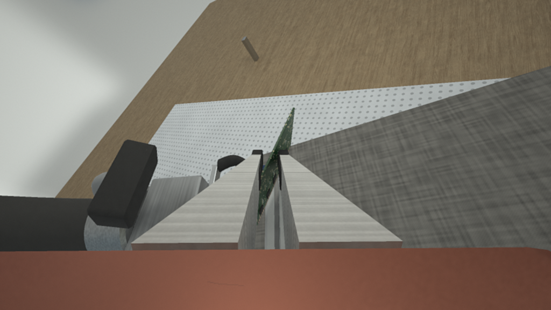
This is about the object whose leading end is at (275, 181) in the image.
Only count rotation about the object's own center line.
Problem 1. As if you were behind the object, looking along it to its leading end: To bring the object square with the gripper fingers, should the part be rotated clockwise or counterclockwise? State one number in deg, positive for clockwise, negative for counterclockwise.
-21.1
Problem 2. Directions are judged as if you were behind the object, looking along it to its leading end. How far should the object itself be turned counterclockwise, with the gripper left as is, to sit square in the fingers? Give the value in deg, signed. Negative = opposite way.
+21.1
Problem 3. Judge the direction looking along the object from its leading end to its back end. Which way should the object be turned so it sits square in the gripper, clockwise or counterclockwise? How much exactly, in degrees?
Clockwise, 21.1°
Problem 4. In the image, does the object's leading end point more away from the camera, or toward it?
Away
